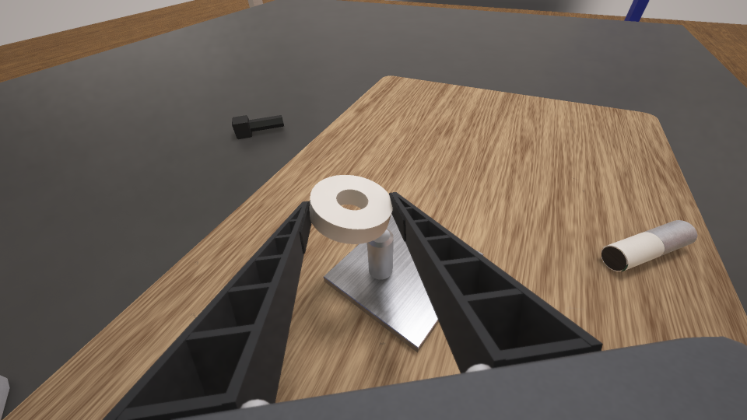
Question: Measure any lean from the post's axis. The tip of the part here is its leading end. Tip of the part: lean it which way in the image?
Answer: Right

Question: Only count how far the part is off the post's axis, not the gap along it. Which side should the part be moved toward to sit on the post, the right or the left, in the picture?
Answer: right
